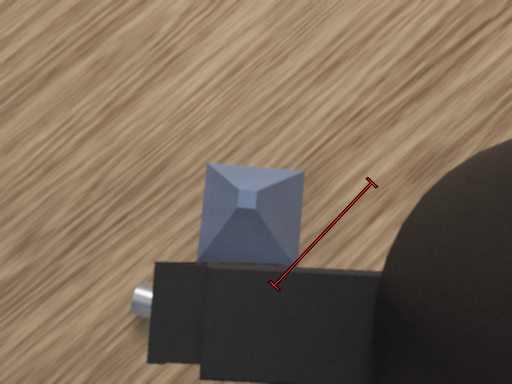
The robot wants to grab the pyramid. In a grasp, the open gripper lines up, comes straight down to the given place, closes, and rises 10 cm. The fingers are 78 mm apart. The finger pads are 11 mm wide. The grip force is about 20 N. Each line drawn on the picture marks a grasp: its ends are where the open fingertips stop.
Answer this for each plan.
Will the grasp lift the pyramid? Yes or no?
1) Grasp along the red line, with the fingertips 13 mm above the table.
No
